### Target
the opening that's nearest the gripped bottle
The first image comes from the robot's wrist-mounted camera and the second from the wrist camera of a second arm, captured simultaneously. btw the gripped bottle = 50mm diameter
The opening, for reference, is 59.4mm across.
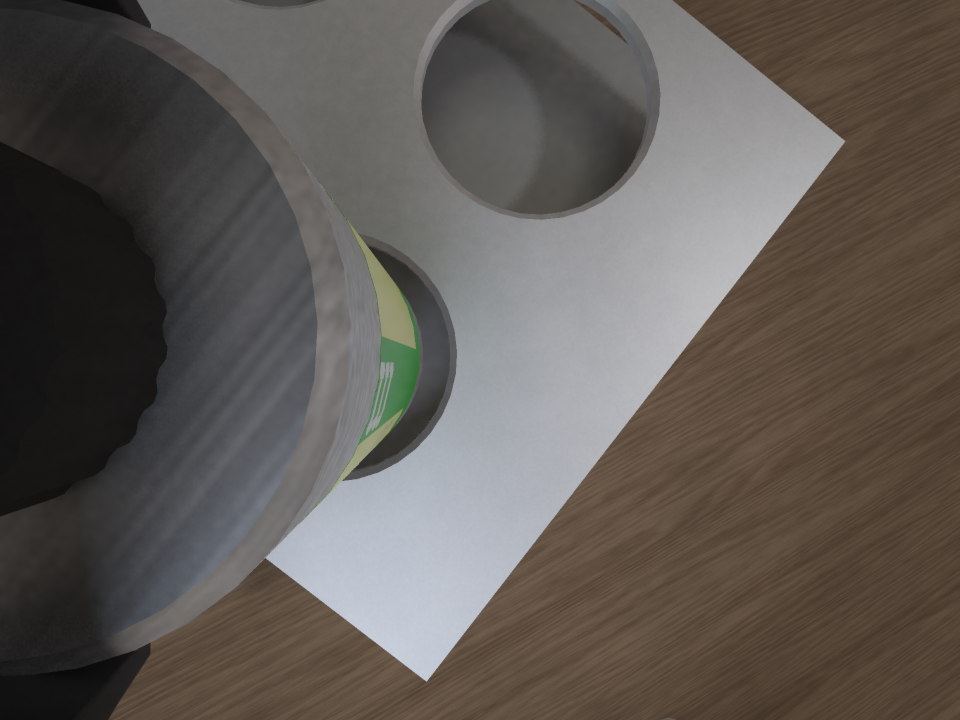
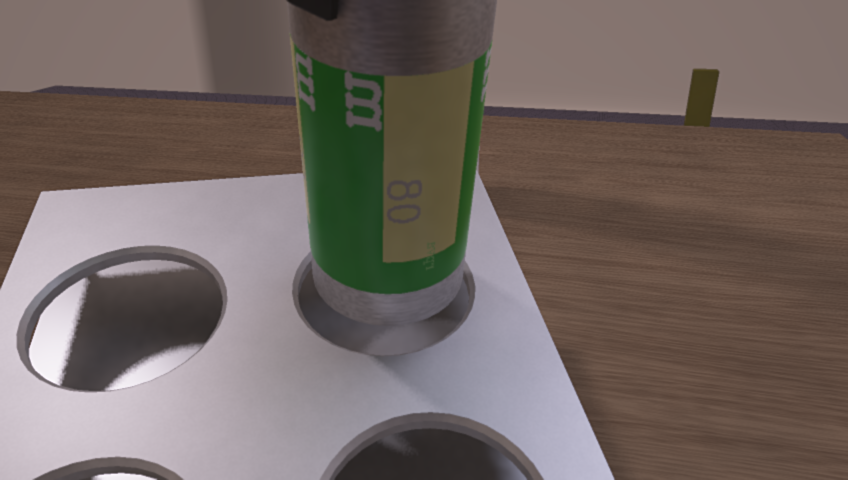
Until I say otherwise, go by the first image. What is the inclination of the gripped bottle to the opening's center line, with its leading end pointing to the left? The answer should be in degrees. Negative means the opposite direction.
0
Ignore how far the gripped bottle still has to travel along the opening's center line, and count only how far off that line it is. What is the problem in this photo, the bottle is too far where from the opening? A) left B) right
A
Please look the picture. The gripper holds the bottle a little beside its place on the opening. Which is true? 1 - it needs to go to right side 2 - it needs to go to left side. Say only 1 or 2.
1
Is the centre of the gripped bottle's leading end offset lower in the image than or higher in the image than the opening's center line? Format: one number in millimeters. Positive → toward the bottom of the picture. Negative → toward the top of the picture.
-0.1
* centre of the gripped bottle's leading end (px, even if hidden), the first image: x=318, y=355
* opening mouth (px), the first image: x=331, y=355
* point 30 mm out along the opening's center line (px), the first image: x=301, y=354
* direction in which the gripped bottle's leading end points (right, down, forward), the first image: [-0.04, 0.01, 1.00]
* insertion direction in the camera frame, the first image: [-0.04, 0.00, 1.00]
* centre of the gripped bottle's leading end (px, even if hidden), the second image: x=388, y=273
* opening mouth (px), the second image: x=384, y=283
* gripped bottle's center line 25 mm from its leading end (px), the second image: x=389, y=215
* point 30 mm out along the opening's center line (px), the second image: x=385, y=216
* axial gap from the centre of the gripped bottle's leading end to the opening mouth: 6.2 mm
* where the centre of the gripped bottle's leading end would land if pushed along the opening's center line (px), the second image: x=388, y=286
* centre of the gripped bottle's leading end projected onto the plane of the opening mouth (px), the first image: x=324, y=355
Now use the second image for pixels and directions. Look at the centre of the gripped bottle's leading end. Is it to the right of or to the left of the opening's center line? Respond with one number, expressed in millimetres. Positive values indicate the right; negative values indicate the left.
1.2
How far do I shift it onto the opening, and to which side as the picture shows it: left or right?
1.2 mm to the left
